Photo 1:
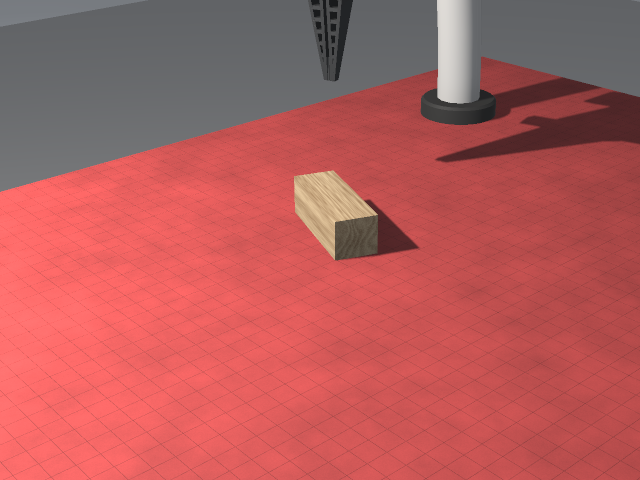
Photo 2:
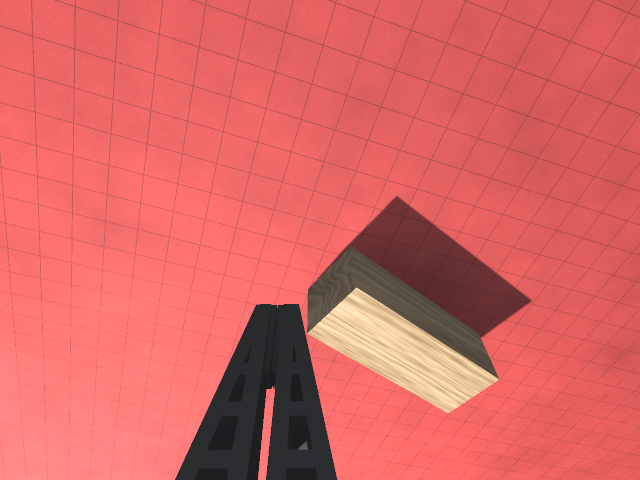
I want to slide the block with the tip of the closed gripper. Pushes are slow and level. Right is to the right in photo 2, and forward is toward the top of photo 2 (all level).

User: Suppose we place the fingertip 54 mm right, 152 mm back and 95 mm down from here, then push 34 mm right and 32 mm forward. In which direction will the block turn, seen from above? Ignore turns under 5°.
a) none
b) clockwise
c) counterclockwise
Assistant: c
